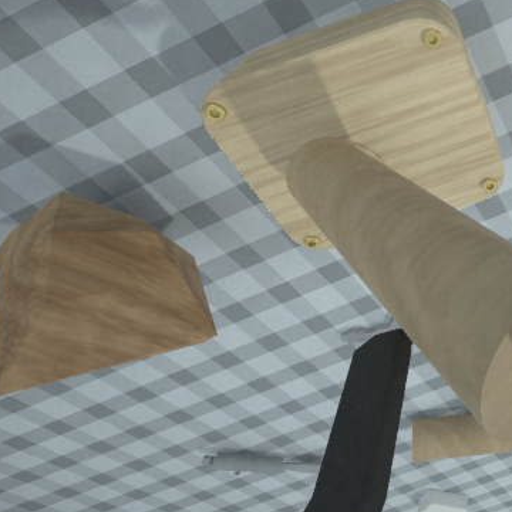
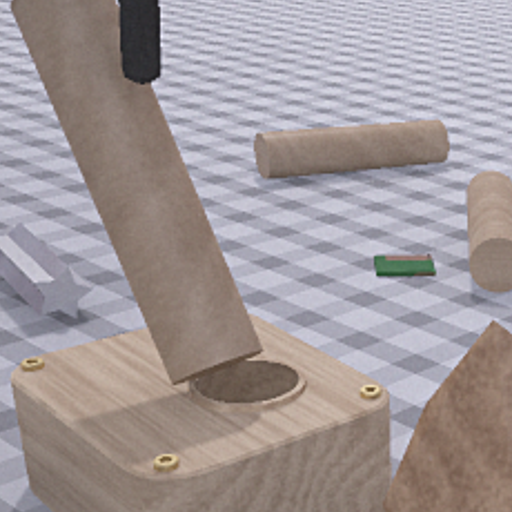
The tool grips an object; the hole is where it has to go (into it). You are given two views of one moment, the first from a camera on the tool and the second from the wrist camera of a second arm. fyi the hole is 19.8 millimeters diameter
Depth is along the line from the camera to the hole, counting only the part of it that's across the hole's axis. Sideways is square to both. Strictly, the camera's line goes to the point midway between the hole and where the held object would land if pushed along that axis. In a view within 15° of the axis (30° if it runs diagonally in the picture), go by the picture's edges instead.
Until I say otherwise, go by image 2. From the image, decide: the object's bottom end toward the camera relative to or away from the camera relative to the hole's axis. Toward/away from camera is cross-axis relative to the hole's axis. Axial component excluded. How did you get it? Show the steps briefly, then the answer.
Image 2: tip at (218, 367), hole at (247, 380)
Image 1: tip at (326, 173), hole at (344, 180)
Let g be the gap along the axis, d the offset away from image 2's camera, and s the offset to the right in image 2
s ≈ -5.2 mm
In image 2 it looks 3.0 mm out along the axis: 0.9 g + 0.43 d + 0.01 s = 3.0
In image 1 it looks -4.5 mm across the axis (right is positive): 0.98 d + 0.19 s = -4.5
Solving: g = 5.1 mm, d = -3.6 mm
Final answer: Toward

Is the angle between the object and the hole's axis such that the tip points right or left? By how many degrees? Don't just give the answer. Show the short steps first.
Tip at (218, 367)
50 mm back along its center line: (115, 124)
If it were straight, that would be at (194, 109)
The difference has a component of 87.3 px left
At about 5.9 px/mm, that's 87.3 / 5.9 = 14.8 mm
Its tail end leans asin(14.8 / 50) = 17° that way, so its tip points right
Final answer: 17 degrees right

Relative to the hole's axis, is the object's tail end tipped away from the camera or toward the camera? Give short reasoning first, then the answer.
If it were straight, the object would be seen about 65° from end-on
It's seen about 94° from end-on
Its tail end leans 94 - 65 = 29° away from the camera, so its tip points toward the camera
Final answer: Away
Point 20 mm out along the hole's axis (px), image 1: (329, 232)
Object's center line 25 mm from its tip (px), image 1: (366, 207)
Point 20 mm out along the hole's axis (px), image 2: (240, 287)
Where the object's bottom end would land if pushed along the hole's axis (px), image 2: (220, 391)
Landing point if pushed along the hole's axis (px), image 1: (330, 162)
